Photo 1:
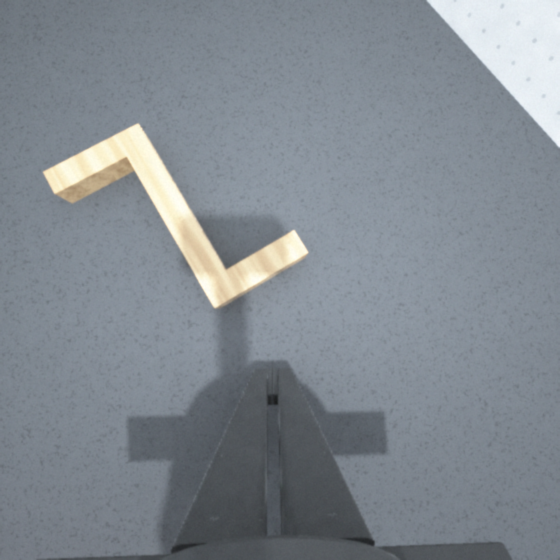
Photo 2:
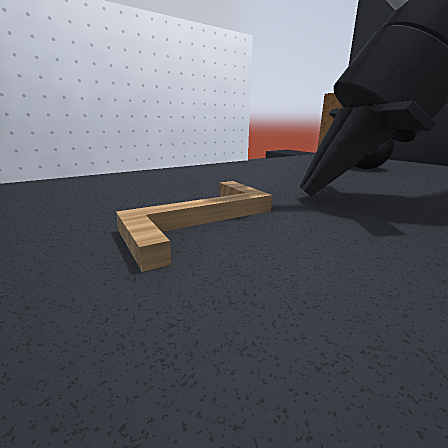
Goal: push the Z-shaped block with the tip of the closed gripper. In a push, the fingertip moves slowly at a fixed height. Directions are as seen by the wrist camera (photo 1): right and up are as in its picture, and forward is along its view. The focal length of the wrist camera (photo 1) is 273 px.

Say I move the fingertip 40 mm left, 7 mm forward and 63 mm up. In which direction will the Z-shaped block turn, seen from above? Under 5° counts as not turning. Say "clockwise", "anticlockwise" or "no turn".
no turn

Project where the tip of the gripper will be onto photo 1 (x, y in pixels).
[199, 254]

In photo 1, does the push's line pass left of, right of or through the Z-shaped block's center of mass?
Through it
